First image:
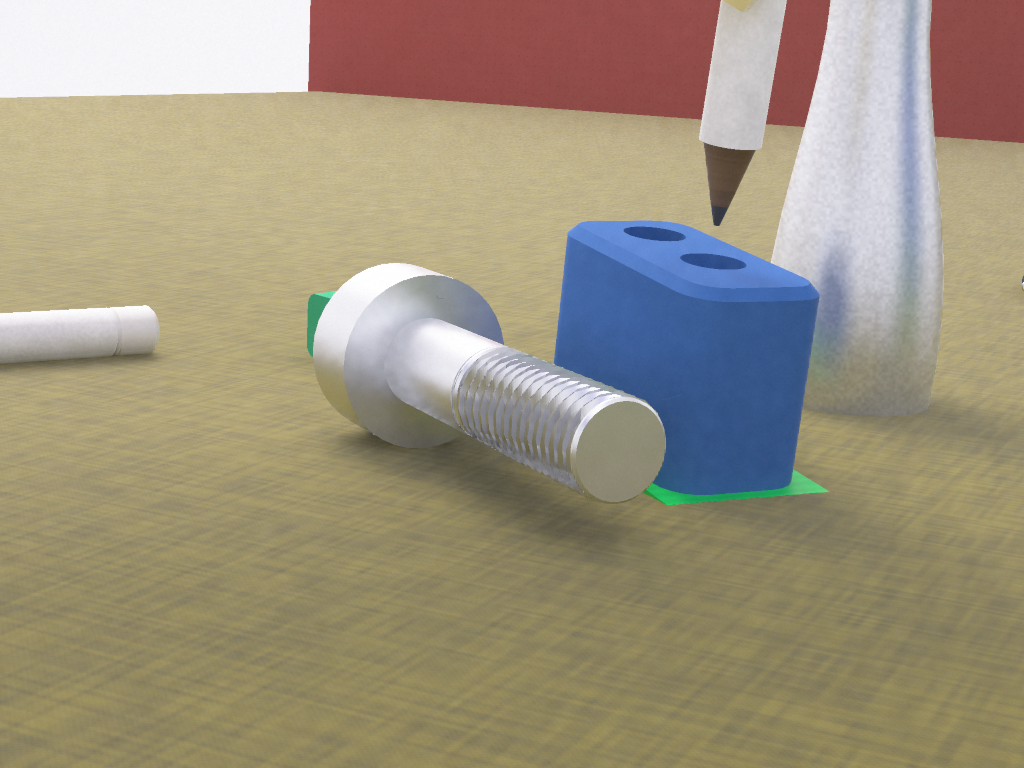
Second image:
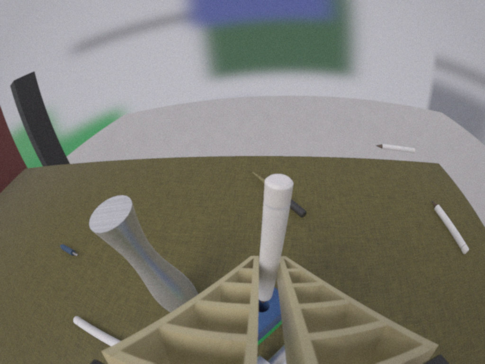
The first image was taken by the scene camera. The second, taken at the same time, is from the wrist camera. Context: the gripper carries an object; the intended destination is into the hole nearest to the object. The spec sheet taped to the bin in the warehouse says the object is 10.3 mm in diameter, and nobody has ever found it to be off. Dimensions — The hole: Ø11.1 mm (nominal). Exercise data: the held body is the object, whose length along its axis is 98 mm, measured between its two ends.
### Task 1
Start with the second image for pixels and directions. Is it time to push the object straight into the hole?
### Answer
No. Swing the object's tail end 2° towards the camera, pivoting on its leading end. Then guide it straight in.
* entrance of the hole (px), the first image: (713, 261)
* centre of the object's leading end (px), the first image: (716, 225)
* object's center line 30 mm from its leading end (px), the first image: (746, 42)
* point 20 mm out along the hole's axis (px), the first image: (729, 141)
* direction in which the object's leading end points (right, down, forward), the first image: [-0.12, 0.94, 0.32]
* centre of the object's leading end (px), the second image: (262, 302)
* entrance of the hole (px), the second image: (261, 305)
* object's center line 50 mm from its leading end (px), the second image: (269, 262)
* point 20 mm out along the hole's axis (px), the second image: (263, 294)
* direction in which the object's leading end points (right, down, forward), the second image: [0.01, 0.85, 0.52]
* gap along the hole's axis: 6 mm
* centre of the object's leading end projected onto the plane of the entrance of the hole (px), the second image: (262, 305)
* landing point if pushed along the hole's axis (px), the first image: (711, 261)
